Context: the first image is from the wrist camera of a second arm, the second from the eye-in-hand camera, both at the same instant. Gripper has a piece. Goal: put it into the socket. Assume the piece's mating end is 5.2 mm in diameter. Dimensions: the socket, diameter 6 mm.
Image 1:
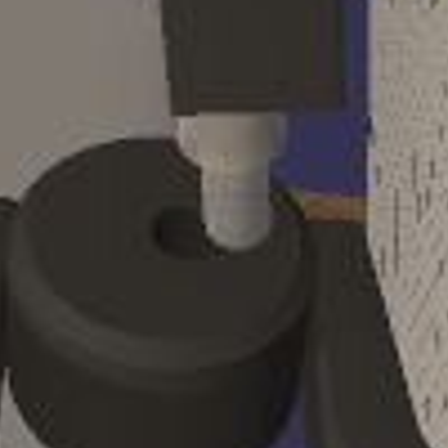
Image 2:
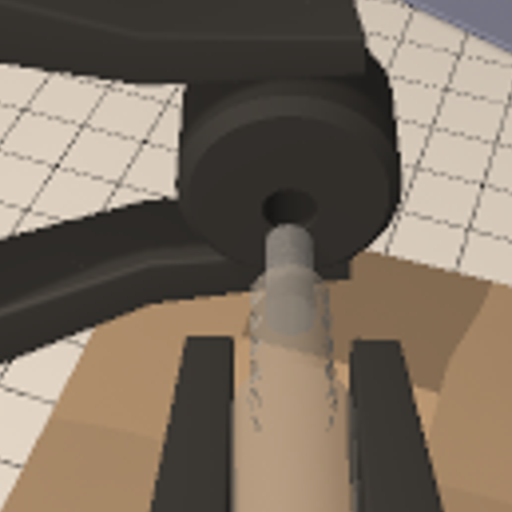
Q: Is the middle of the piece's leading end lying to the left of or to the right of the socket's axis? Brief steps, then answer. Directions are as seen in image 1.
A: Tip at (238, 225), socket at (189, 230)
Gap along the axis ≈ 1.0 mm
Pushed straight in, it lands at (237, 234)
Its miss has a component of 48.0 px right
Scale that way ≈ 12.5 px/mm
Offset = 48.0 / 12.5 = 3.8 mm
=> right
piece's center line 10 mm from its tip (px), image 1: (232, 132)
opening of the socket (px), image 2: (290, 211)
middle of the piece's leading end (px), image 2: (288, 243)
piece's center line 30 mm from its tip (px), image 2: (293, 429)
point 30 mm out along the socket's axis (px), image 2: (293, 423)
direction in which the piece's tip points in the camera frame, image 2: [0.04, -0.45, 0.89]
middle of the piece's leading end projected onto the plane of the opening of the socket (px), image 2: (288, 237)

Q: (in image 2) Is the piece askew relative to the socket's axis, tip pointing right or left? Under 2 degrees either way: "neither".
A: neither
